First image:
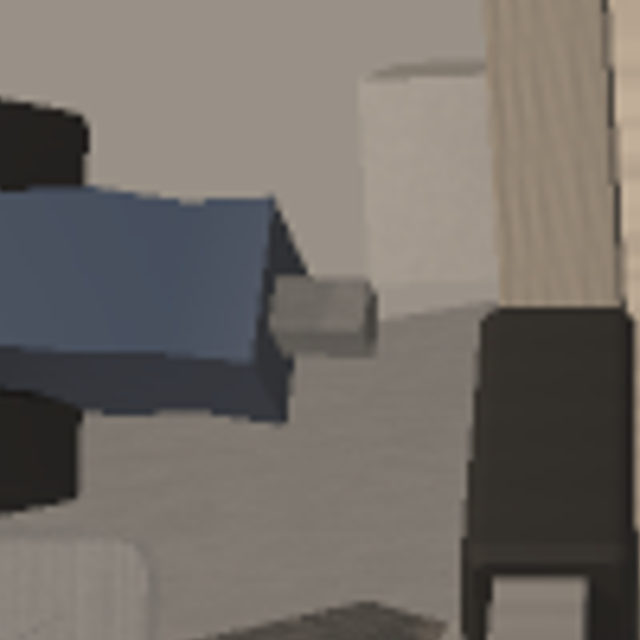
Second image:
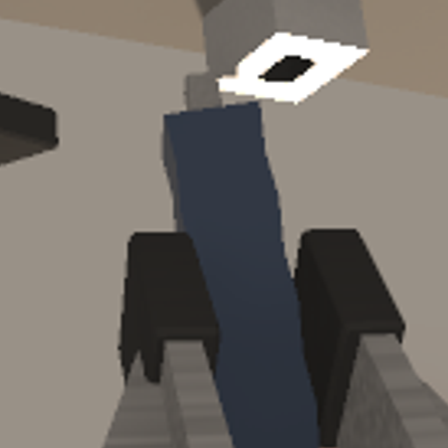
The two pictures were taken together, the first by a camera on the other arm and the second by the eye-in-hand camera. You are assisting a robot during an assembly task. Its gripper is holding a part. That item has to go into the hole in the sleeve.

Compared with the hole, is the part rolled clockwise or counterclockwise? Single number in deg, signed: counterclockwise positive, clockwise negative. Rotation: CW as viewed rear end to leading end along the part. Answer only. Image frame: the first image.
28
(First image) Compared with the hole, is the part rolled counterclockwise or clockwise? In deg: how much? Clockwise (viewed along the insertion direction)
28° counterclockwise
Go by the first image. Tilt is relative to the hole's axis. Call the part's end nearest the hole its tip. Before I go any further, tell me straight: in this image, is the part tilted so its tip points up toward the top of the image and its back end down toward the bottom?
No
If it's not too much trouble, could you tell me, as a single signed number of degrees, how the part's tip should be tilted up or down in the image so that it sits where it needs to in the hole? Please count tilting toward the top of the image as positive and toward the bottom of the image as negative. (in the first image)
+6°
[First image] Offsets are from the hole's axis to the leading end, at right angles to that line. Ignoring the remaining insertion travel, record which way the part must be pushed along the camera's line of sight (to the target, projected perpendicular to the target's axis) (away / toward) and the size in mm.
Away, 4 mm
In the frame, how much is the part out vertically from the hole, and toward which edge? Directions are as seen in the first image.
8 mm, toward the bottom edge
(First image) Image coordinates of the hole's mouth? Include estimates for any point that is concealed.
[384, 170]
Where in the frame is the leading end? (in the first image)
[371, 318]
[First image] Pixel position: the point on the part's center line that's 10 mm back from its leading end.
[187, 308]
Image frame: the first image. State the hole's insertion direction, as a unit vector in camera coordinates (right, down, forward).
[0.99, -0.05, -0.09]
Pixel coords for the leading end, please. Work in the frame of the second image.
[199, 81]
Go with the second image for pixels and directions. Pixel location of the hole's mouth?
[288, 69]
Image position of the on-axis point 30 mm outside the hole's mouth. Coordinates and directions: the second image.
[322, 370]
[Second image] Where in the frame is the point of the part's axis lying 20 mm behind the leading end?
[235, 278]
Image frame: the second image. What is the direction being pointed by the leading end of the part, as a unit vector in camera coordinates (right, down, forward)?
[-0.10, -0.92, 0.38]
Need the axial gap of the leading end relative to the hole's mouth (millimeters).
0
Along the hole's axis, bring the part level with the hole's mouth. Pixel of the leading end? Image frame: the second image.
[199, 78]
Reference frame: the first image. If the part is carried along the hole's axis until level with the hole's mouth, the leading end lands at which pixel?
[377, 318]
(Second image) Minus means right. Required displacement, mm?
-9 mm
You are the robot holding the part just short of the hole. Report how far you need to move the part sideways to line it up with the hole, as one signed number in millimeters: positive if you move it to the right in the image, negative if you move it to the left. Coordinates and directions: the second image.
+9 mm
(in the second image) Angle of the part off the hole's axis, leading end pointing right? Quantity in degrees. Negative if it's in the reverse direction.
-5
